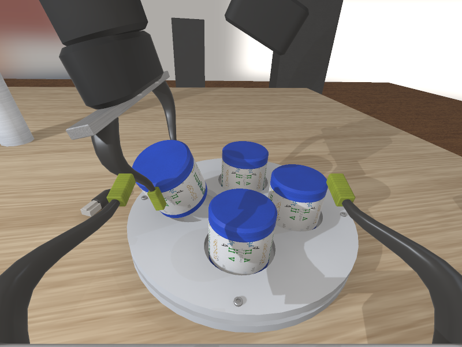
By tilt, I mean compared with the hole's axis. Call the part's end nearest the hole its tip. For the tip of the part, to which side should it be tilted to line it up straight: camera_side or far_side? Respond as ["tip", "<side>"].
["tip", "camera_side"]
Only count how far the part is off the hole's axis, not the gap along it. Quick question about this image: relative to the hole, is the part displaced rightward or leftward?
It's displaced leftward.
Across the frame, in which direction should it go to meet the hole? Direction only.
right
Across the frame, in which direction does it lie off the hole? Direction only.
left
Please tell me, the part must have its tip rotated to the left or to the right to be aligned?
To the left.
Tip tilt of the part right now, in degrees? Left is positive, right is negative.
-18°
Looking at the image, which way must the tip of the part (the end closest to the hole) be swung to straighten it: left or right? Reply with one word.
left
